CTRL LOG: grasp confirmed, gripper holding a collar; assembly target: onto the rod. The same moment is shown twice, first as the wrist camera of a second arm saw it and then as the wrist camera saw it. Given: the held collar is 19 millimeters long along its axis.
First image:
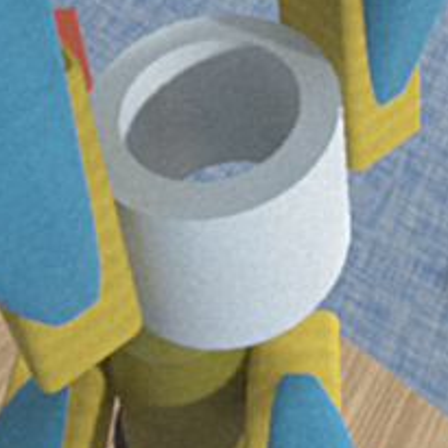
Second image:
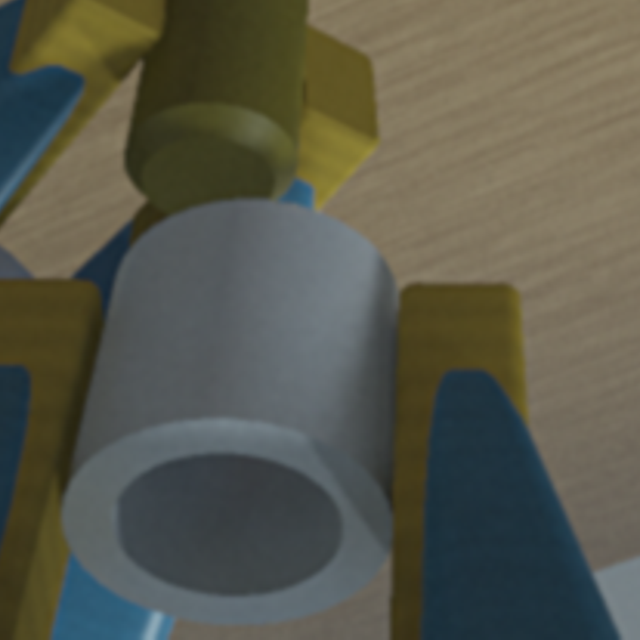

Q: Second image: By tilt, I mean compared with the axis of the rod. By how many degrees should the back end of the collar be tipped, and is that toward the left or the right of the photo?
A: 2°, toward the right.

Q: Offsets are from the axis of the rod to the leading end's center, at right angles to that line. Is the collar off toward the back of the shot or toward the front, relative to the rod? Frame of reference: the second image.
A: Toward the back

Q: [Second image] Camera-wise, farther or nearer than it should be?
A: Farther

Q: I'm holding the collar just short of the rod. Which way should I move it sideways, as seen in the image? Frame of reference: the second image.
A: Left.

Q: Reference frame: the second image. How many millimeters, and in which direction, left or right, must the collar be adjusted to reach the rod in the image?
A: 5.6 mm, left

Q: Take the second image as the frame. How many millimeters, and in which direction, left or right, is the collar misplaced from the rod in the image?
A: 5.6 mm, right

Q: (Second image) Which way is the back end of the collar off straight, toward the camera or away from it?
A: Toward the camera, by 4°.

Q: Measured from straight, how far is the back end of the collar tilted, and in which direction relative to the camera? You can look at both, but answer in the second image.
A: 4°, toward the camera

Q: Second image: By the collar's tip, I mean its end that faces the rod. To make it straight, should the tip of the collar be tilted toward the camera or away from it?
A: The tip should be tilted 4° toward the camera.
